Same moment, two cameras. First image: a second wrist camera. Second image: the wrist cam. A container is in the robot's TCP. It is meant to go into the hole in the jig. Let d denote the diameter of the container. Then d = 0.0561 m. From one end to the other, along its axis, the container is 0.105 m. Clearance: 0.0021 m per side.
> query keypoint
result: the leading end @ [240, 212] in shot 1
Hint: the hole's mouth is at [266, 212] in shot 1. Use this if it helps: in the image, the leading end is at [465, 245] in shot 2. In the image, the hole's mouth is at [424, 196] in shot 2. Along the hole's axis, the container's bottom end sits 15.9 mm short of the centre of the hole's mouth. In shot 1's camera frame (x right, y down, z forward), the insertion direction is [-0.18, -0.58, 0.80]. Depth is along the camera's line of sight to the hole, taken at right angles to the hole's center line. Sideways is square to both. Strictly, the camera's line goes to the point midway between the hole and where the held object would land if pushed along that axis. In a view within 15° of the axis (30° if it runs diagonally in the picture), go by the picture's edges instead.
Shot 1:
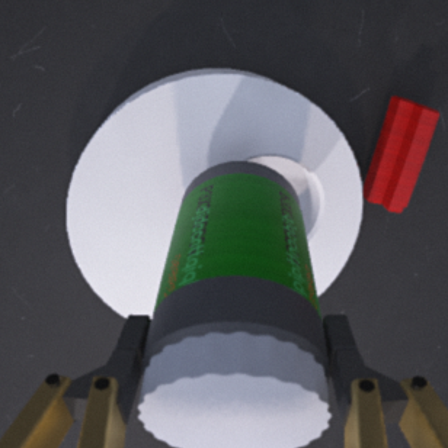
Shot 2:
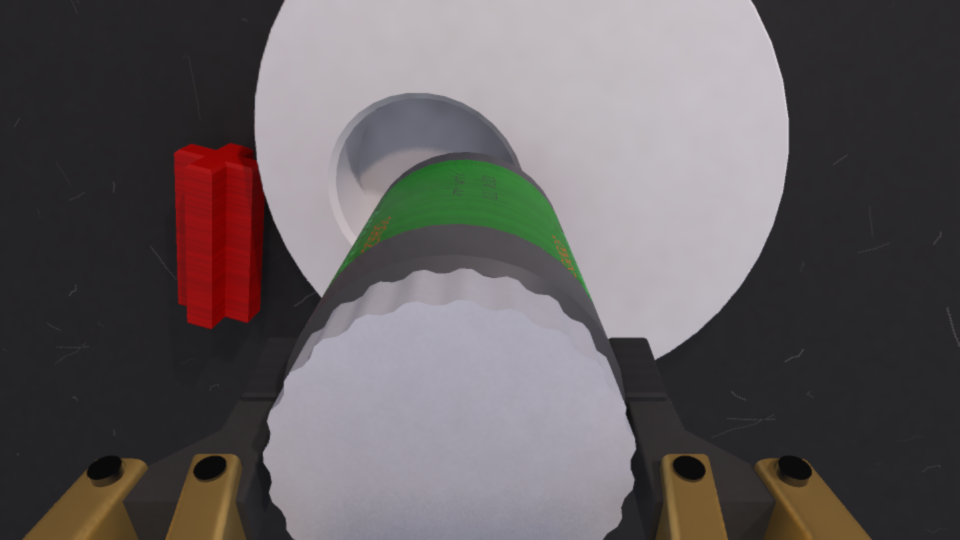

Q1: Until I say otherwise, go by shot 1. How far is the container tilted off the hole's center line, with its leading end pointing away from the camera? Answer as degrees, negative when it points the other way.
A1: -2.5
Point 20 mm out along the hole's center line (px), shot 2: [407, 219]

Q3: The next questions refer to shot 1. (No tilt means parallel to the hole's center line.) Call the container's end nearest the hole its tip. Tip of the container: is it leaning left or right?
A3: Right.
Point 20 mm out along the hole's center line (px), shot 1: [275, 230]

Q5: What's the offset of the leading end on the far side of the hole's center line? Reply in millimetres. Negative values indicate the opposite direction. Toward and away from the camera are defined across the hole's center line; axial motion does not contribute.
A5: -13.9
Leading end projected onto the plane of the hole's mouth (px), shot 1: [235, 199]
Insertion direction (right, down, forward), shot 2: [0.18, -0.44, 0.88]

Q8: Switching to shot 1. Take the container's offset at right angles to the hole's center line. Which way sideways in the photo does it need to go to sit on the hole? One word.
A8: right
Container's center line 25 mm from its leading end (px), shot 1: [239, 245]
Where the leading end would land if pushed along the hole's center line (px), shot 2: [475, 225]
